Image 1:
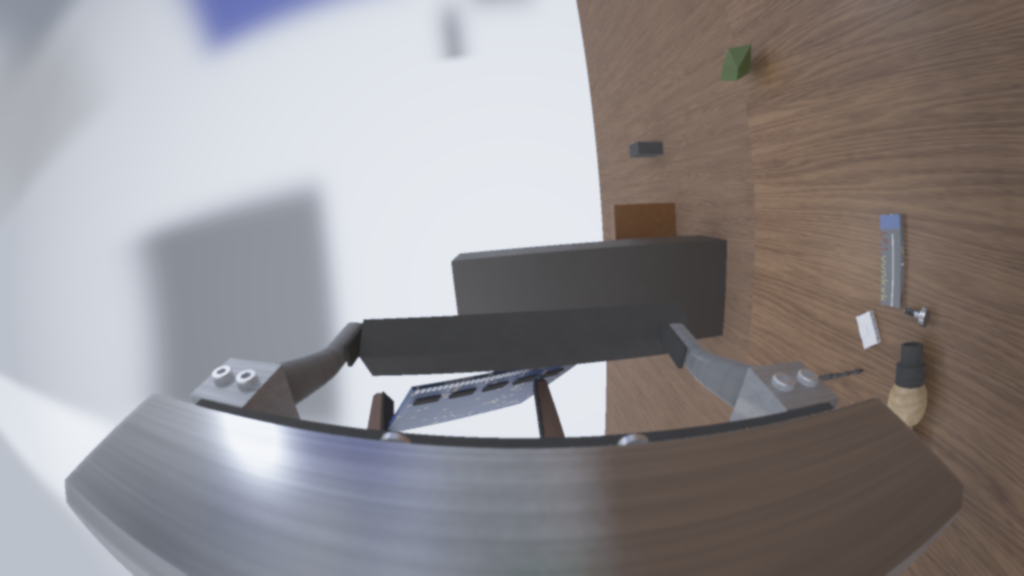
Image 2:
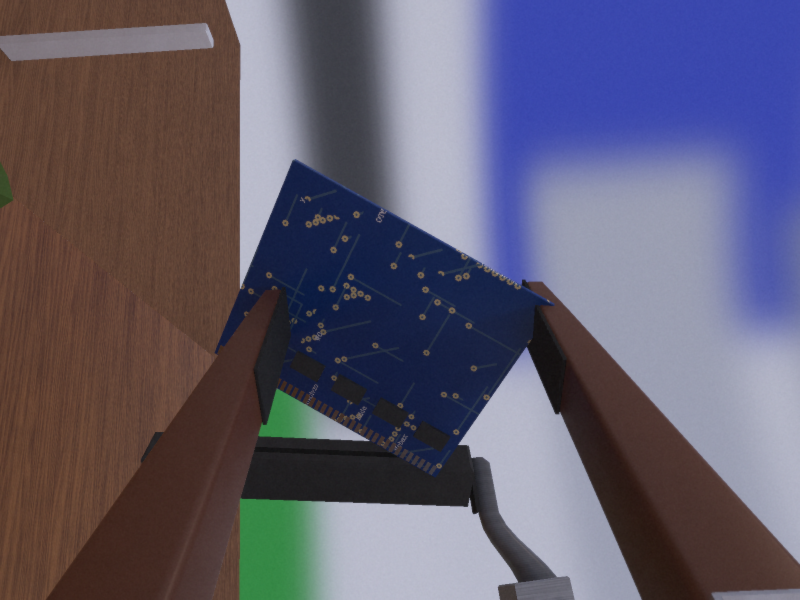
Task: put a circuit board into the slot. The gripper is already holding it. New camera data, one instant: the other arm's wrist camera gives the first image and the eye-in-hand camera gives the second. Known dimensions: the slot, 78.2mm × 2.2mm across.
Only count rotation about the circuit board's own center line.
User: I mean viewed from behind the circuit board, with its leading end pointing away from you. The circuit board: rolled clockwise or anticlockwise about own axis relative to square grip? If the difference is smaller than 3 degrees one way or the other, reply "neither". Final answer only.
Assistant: clockwise
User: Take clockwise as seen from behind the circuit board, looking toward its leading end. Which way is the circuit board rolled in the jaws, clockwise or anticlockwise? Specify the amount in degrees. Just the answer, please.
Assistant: 15 degrees clockwise
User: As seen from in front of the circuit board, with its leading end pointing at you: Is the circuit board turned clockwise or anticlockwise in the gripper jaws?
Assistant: anticlockwise
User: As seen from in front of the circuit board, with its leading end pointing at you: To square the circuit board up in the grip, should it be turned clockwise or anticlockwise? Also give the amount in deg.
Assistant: 15 degrees clockwise
